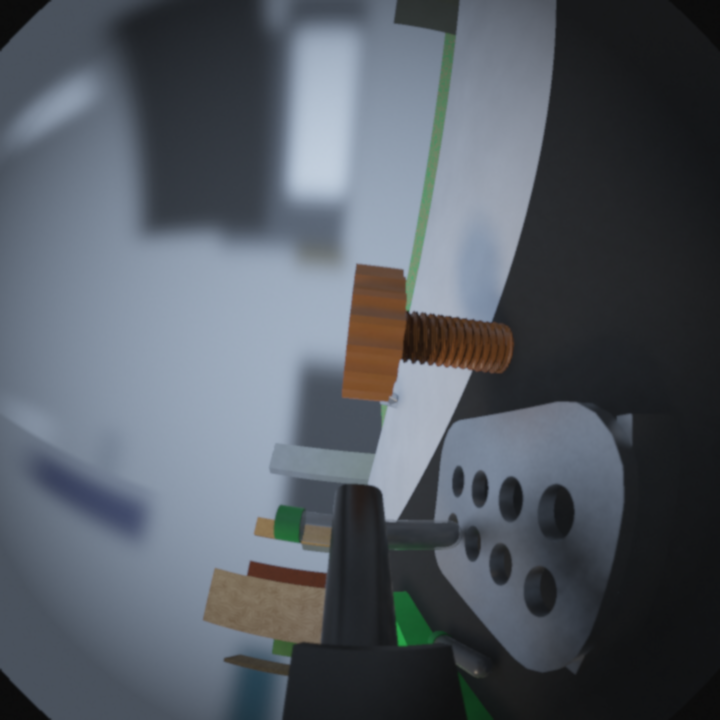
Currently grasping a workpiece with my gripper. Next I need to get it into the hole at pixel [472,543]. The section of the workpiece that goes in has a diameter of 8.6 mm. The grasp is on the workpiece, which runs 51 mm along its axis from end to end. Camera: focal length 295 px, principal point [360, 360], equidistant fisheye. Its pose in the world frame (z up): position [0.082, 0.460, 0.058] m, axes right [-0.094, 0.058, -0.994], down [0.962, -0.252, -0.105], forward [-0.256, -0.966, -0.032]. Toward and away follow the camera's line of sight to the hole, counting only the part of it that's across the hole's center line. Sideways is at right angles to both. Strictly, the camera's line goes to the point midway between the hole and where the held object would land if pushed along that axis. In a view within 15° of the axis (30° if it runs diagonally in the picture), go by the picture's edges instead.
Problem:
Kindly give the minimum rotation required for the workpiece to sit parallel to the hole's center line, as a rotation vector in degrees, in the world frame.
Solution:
[-3, 0, 0]
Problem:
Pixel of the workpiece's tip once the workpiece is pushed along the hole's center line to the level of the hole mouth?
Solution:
[461, 534]
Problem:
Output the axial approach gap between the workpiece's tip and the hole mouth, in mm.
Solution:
0.2
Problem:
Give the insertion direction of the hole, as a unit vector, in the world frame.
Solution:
[0.00, 0.00, -1.00]
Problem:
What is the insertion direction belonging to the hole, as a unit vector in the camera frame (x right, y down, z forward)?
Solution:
[0.99, 0.11, 0.03]
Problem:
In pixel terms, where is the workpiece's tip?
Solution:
[461, 534]
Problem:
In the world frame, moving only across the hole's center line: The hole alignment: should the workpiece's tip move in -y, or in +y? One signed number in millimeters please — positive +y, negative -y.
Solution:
7.5
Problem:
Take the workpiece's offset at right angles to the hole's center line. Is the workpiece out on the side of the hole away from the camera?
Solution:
Yes
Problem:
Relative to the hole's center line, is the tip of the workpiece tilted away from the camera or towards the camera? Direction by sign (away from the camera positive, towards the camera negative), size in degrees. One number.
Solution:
-2.8
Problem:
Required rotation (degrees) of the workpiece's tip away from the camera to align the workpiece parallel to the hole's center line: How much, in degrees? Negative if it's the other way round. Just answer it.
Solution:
2.8
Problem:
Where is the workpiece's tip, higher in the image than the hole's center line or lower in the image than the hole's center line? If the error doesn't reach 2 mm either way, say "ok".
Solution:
Higher
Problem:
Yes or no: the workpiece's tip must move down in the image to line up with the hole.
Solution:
Yes
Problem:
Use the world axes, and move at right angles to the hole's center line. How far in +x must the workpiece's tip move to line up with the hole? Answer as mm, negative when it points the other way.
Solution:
0.4
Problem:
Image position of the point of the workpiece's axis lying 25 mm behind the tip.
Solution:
[373, 533]
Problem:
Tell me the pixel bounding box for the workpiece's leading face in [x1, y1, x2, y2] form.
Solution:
[458, 527, 463, 541]
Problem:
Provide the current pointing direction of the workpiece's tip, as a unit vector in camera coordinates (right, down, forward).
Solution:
[1.00, 0.09, -0.02]
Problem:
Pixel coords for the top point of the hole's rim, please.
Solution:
[472, 525]
